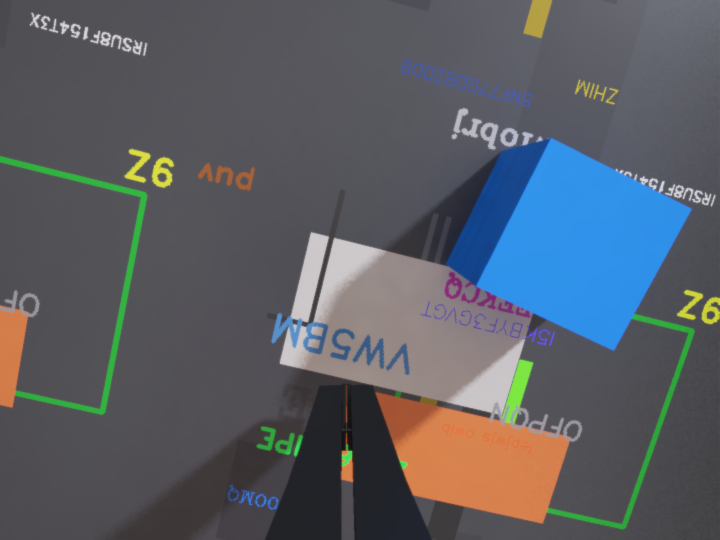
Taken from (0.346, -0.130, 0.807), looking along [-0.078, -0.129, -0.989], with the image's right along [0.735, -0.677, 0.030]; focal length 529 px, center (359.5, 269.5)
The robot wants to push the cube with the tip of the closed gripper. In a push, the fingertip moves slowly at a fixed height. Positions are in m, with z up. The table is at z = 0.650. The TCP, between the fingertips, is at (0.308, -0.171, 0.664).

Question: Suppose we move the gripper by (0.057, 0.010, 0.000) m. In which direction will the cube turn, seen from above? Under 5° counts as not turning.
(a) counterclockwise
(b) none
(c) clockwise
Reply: c
